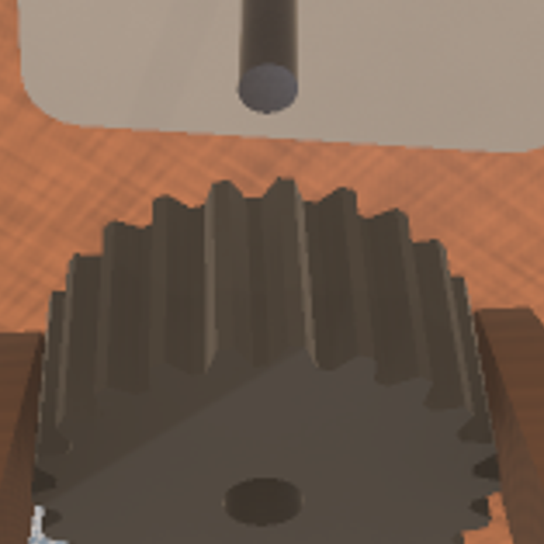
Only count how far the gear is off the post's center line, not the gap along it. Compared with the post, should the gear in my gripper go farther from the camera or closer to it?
It should go farther from the camera.
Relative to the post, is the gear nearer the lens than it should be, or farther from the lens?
Nearer
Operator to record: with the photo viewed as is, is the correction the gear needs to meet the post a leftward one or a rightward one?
Rightward
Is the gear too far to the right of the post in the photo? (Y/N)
N
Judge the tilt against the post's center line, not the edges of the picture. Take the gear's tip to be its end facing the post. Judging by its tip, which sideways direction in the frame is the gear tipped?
Left
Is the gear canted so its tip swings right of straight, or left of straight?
Left
